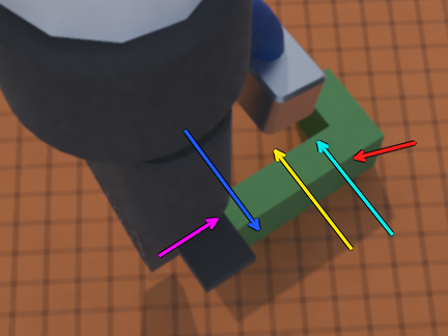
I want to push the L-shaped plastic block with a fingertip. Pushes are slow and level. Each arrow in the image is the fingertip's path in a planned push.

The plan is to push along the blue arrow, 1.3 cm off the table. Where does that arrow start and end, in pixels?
From (185, 131) to (258, 228)

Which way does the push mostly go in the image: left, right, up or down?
down

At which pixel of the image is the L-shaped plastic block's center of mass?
(300, 168)

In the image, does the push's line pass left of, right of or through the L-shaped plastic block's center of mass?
Left of it

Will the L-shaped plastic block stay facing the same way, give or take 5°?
No
